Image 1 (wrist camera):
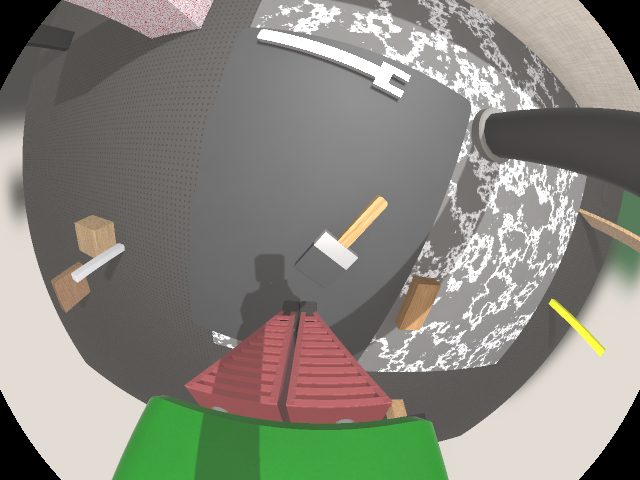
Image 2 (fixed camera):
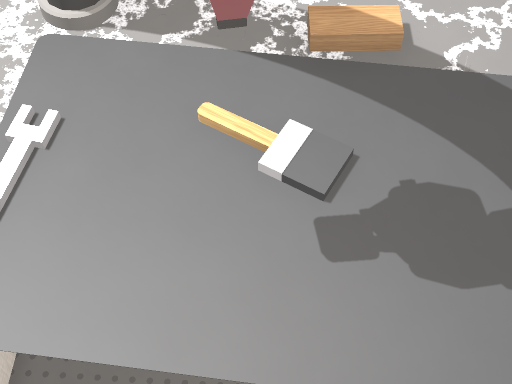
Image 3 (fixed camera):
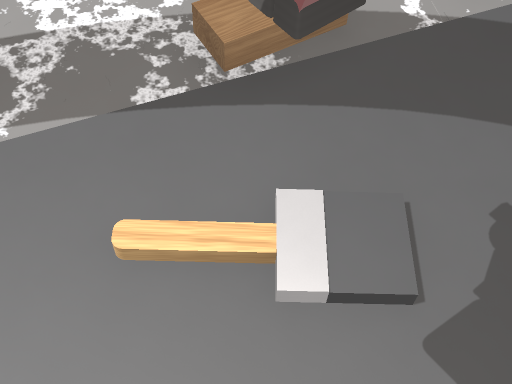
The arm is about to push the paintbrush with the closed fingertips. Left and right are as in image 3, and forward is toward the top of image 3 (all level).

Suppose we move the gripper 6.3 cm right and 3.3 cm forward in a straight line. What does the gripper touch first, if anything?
Nothing
